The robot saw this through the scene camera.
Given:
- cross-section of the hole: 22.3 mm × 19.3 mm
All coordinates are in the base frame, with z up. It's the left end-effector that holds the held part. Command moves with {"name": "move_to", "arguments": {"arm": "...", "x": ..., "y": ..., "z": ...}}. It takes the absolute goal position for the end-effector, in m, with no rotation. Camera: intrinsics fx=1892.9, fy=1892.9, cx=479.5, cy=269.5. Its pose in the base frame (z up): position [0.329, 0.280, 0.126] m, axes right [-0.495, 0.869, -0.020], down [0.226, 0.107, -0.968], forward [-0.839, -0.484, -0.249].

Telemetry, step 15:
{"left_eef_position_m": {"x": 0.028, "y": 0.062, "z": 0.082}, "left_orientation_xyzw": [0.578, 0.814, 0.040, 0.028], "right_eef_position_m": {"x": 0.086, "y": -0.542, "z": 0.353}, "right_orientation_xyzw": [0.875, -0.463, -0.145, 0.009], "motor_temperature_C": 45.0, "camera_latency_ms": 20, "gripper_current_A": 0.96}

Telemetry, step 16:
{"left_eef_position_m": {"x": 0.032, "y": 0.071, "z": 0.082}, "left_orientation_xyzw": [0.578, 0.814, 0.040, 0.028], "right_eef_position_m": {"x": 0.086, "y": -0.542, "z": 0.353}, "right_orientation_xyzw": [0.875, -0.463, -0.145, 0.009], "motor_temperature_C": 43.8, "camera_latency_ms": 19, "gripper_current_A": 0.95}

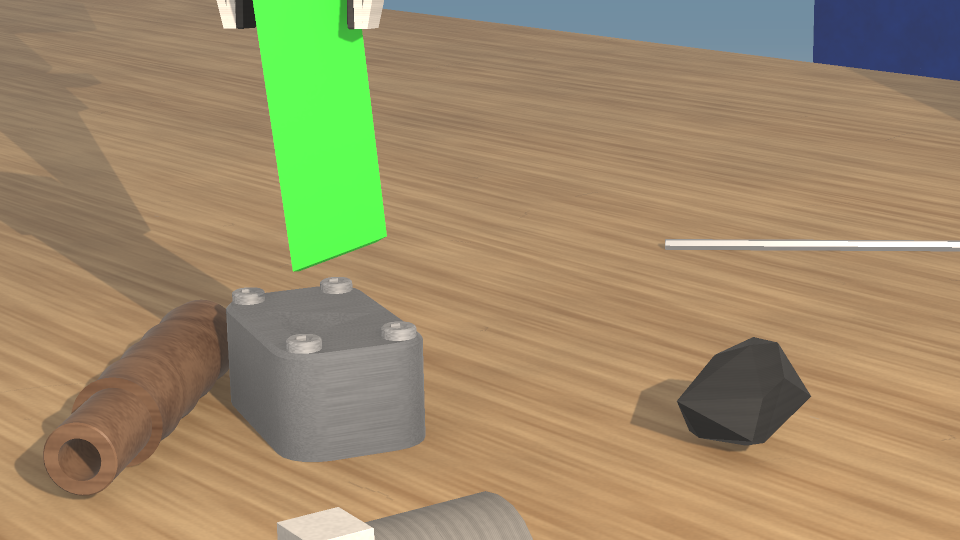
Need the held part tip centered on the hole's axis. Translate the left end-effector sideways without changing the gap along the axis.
{"name": "move_to", "arguments": {"arm": "left", "x": 0.037, "y": 0.070, "z": 0.082}}
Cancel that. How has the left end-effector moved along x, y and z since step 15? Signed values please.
{"x": 0.004, "y": 0.009, "z": 0.000}
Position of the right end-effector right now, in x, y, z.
{"x": 0.086, "y": -0.542, "z": 0.353}
